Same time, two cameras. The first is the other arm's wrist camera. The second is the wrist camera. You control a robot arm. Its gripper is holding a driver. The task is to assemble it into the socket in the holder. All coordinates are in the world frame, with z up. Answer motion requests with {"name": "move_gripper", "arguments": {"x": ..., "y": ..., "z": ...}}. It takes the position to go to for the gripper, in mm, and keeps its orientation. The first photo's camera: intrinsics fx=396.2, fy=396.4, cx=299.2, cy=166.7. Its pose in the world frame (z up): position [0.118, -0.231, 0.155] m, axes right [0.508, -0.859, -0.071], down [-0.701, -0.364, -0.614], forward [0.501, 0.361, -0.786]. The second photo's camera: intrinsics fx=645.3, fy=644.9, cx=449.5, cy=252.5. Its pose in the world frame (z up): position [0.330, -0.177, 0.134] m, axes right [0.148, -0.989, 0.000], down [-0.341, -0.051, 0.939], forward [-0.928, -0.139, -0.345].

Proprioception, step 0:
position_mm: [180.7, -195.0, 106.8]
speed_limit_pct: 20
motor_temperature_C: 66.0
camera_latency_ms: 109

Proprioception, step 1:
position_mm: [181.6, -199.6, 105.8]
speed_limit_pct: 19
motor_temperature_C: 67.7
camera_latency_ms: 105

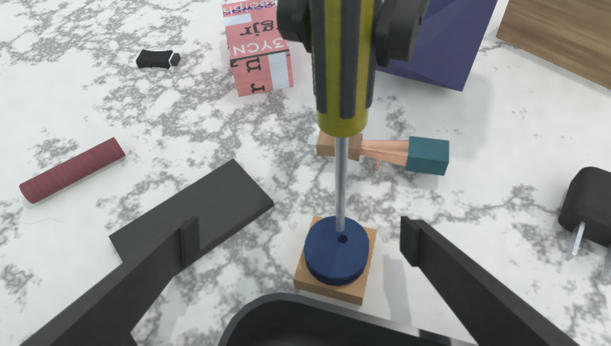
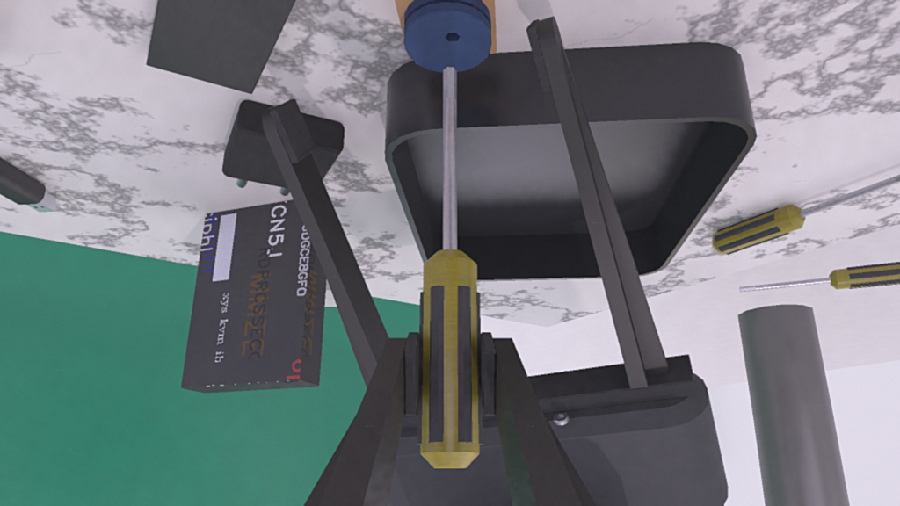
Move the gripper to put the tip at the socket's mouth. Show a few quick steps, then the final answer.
Now at [181.6, -199.6, 105.8]
Move by [1.4, -0.5, -9.9]
x: 181.6 + 1.4 = 183.0
y: -199.6 - 0.5 = -200.1
z: 105.8 - 9.9 = 95.9
So: {"name": "move_gripper", "arguments": {"x": 183.0, "y": -200.1, "z": 95.9}}

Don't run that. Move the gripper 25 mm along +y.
{"name": "move_gripper", "arguments": {"x": 181.6, "y": -174.6, "z": 105.8}}

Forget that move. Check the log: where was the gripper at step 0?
[180.7, -195.0, 106.8]
